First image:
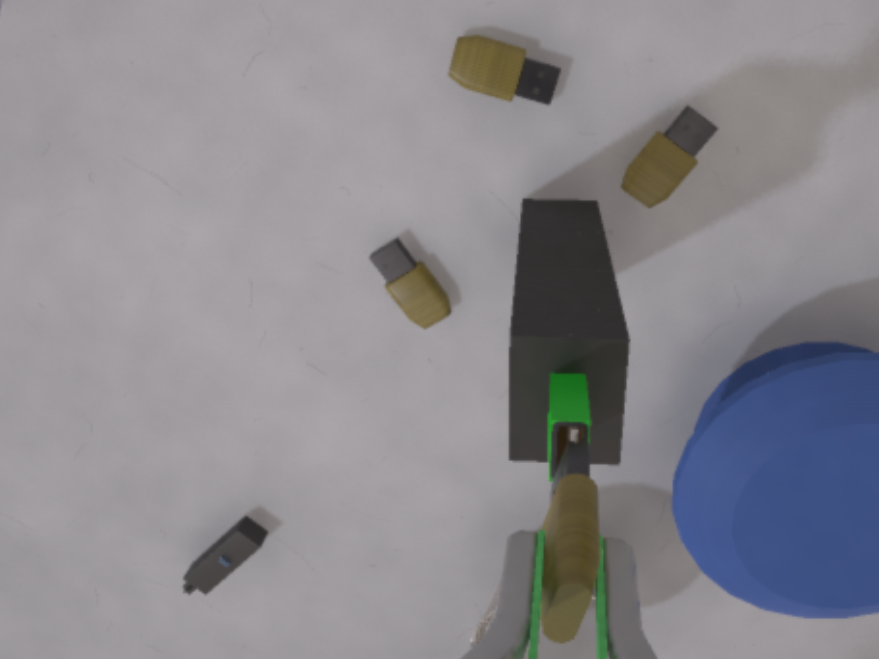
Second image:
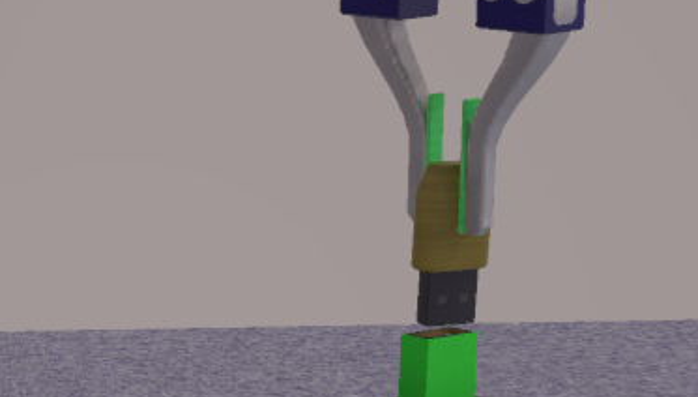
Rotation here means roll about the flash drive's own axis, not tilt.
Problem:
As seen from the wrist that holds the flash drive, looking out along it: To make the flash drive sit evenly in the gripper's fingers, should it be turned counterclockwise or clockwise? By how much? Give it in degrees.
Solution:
15 deg counterclockwise
